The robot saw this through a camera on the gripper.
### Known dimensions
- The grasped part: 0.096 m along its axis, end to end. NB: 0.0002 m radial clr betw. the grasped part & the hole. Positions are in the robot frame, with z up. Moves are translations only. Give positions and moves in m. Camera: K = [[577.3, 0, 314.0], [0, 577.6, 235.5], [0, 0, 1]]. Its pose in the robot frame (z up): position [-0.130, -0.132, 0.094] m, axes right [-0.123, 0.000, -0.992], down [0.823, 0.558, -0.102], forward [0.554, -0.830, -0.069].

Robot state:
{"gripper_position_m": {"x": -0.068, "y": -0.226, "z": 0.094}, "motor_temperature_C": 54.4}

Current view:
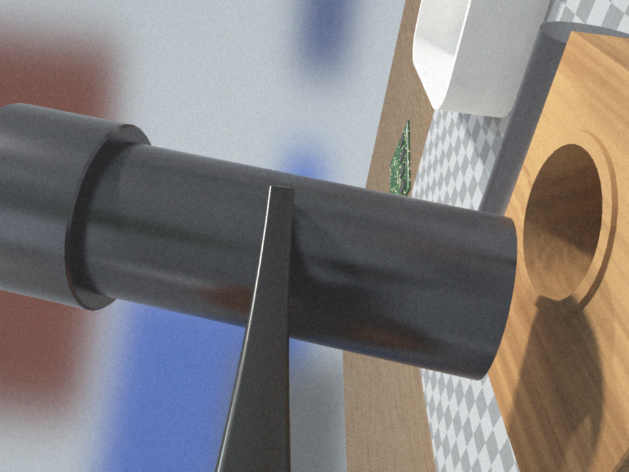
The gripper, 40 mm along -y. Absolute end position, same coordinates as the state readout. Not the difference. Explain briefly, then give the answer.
Now at {"x": -0.068, "y": -0.226, "z": 0.094}
Move by {"x": 0.000, "y": -0.040, "z": 0.000}
x: -0.068 + 0.000 = -0.068
y: -0.226 - 0.040 = -0.266
z: 0.094 + 0.000 = 0.094
Answer: {"x": -0.068, "y": -0.266, "z": 0.094}
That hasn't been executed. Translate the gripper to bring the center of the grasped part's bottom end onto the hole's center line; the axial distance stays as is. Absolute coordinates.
{"x": -0.078, "y": -0.240, "z": 0.094}
